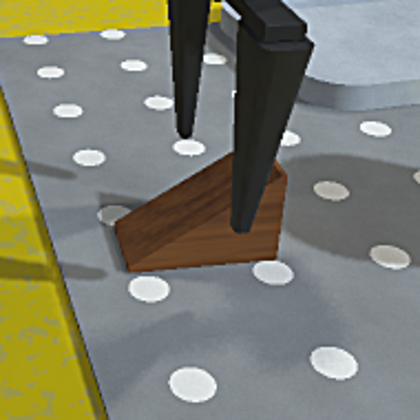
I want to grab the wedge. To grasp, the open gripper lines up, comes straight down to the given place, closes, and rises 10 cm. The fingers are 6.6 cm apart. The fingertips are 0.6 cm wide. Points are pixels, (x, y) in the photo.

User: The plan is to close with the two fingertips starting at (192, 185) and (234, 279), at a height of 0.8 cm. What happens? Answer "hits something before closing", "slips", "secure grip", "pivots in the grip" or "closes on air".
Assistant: secure grip
